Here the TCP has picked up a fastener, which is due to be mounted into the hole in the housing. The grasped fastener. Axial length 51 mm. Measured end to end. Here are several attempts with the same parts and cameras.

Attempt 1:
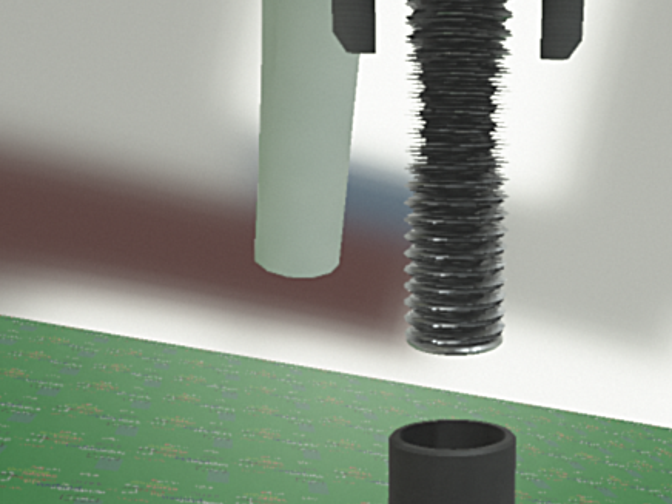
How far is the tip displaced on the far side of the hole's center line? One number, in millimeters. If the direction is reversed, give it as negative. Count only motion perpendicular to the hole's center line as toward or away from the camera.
-3

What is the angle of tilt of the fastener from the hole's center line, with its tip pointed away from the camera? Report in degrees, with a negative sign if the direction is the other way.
9

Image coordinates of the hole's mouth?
(452, 434)

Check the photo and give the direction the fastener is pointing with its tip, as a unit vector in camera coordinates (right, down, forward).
[-0.03, 0.97, 0.24]

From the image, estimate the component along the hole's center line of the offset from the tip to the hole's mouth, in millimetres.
12 mm

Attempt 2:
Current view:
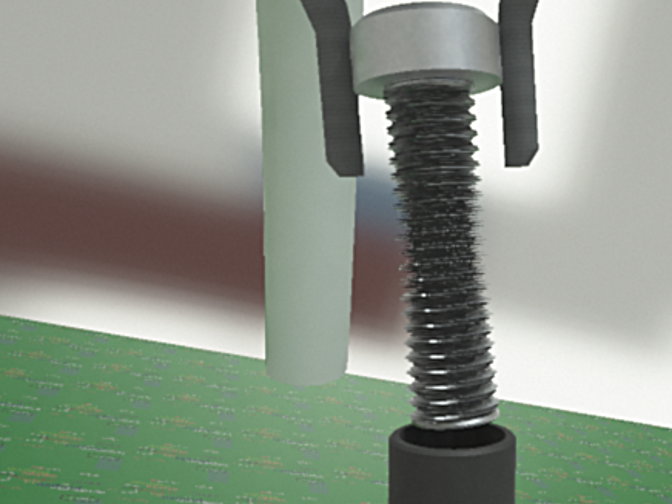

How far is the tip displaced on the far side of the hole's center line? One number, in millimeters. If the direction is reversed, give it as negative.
5

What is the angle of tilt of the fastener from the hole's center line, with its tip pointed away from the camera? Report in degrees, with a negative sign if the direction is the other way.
-1

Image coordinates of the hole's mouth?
(452, 434)

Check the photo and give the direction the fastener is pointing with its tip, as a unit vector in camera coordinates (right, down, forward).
[0.08, 0.99, 0.08]

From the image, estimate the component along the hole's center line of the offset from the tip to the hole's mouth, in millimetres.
1 mm

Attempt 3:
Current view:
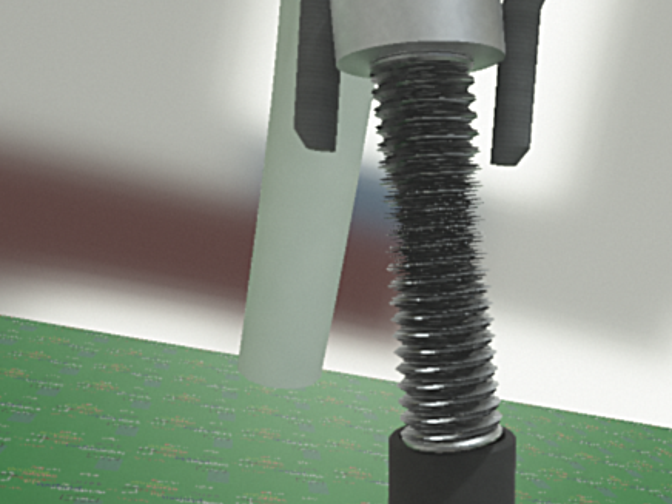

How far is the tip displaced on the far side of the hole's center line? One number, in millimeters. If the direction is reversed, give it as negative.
-5

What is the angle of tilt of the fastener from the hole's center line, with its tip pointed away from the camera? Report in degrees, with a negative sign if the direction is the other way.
1

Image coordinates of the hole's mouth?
(452, 434)

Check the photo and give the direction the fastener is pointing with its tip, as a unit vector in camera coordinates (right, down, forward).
[0.07, 0.99, 0.10]

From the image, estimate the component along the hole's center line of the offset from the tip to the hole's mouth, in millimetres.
1 mm

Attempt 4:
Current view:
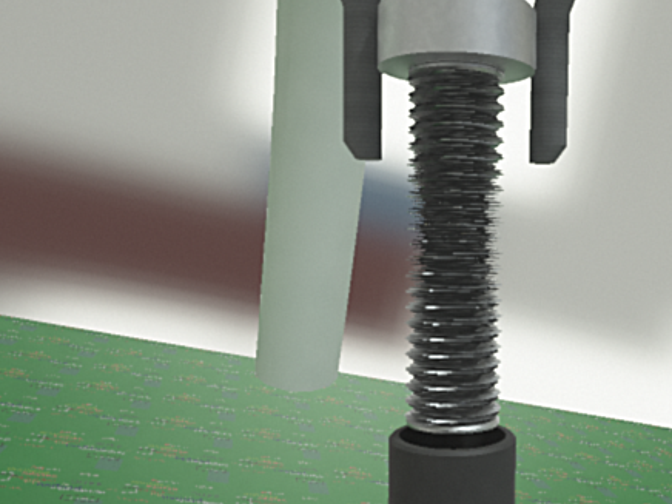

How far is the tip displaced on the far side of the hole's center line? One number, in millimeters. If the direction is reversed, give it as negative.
0

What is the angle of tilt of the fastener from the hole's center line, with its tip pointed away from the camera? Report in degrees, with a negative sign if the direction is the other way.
0

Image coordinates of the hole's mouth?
(452, 434)

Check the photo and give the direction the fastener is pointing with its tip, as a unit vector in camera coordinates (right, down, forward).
[-0.02, 1.00, 0.09]

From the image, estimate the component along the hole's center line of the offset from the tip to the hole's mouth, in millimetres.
1 mm

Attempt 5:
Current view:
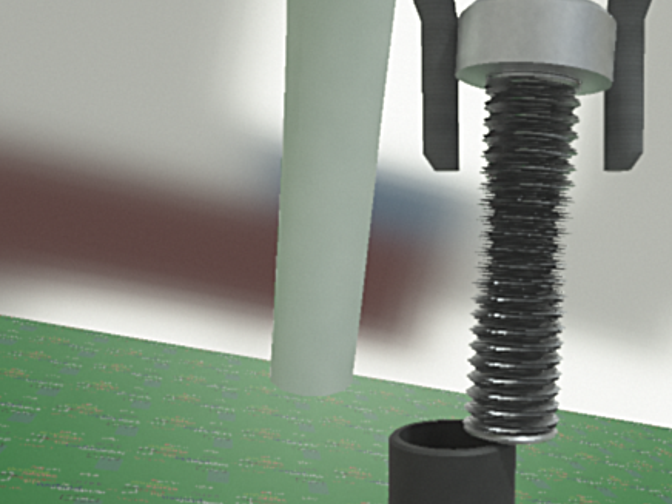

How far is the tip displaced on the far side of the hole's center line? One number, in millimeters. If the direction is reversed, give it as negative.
0

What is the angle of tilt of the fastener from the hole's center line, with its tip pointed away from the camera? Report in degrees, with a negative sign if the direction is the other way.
0

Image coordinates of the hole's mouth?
(452, 434)

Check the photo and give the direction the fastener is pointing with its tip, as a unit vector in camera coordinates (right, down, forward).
[-0.06, 0.99, 0.08]

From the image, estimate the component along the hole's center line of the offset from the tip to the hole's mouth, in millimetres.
0 mm

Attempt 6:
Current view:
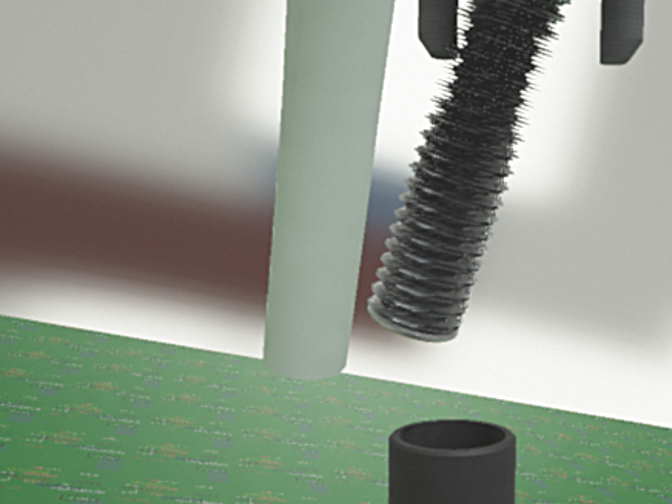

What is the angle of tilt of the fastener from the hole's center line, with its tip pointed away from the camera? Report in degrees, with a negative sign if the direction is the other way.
14

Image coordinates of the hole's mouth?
(452, 434)

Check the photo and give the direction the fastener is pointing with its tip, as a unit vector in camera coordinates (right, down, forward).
[-0.32, 0.90, 0.28]

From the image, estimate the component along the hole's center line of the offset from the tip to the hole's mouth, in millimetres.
14 mm

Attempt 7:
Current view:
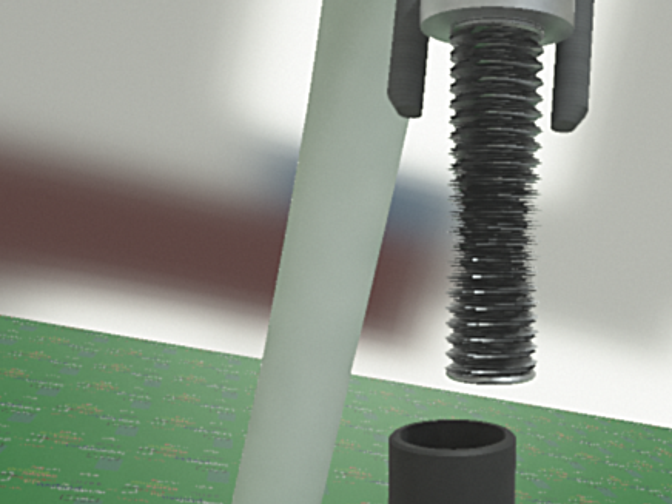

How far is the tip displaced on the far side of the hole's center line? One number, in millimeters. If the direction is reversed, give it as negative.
2

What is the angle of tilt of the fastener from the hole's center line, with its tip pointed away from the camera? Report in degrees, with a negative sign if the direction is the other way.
0

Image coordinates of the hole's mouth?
(452, 434)

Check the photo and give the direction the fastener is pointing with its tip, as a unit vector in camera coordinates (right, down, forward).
[-0.02, 1.00, 0.09]

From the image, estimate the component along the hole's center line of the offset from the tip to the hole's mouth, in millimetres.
7 mm

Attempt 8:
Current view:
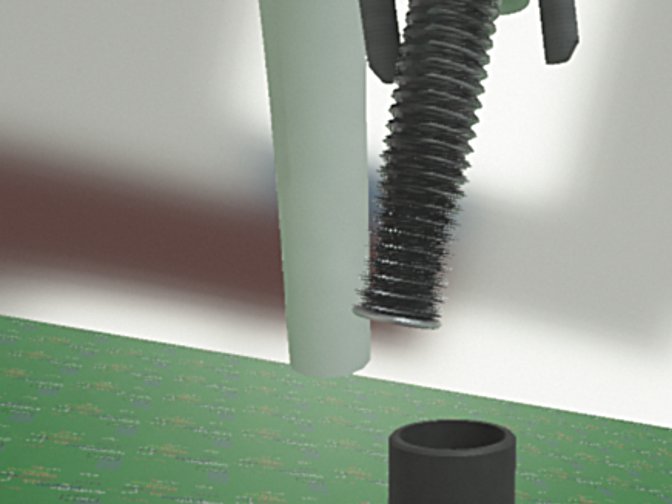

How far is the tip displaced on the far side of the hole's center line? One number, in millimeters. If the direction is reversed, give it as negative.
5

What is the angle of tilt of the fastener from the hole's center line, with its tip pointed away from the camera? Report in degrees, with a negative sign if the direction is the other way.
-1

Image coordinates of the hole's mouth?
(452, 434)

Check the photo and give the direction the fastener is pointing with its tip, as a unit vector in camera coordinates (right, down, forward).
[-0.19, 0.98, 0.04]

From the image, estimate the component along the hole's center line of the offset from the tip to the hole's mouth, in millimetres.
14 mm
